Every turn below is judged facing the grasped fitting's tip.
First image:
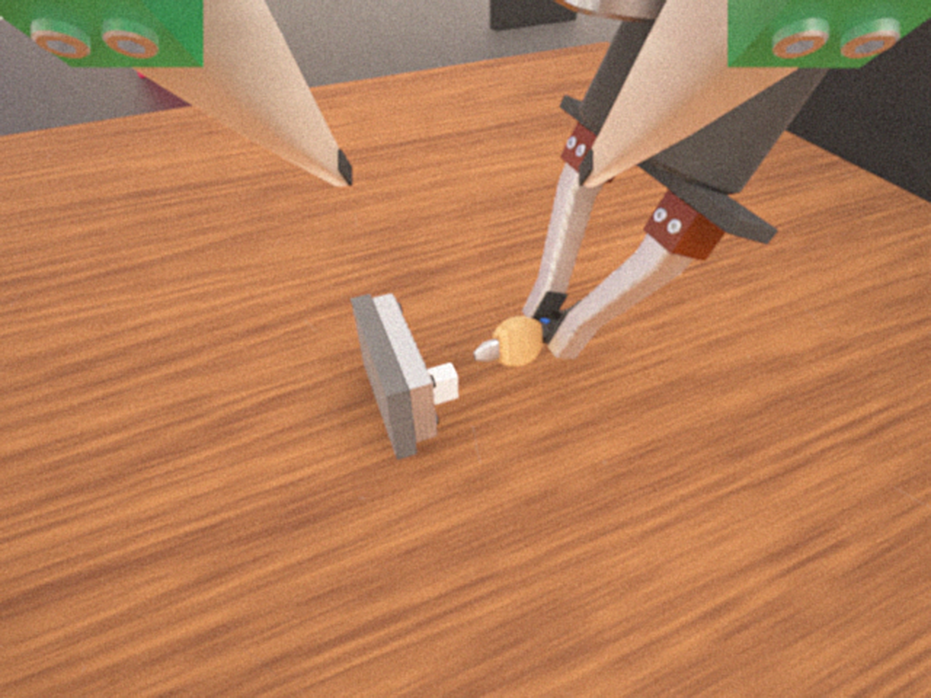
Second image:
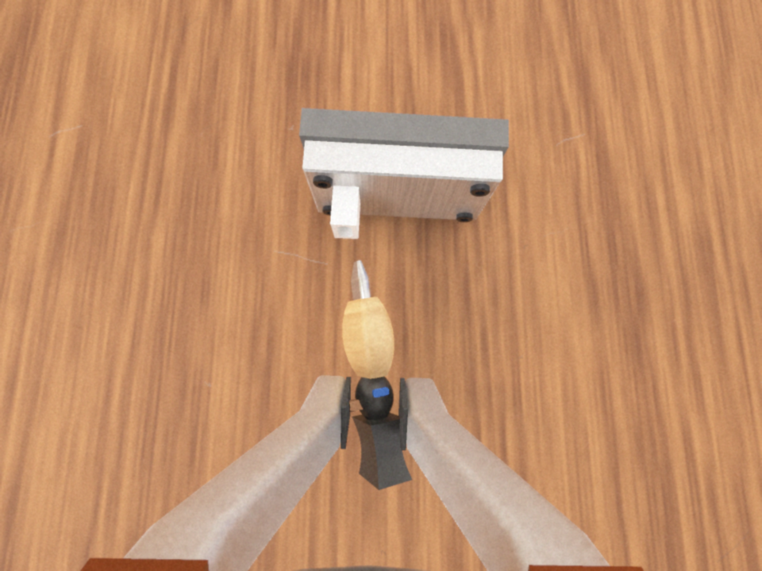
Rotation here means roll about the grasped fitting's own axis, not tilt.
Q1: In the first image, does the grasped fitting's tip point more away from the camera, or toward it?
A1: toward

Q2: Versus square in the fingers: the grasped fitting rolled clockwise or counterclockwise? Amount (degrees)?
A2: 22.3° counterclockwise

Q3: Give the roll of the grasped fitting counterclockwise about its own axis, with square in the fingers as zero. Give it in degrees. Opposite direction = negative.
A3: 22.3
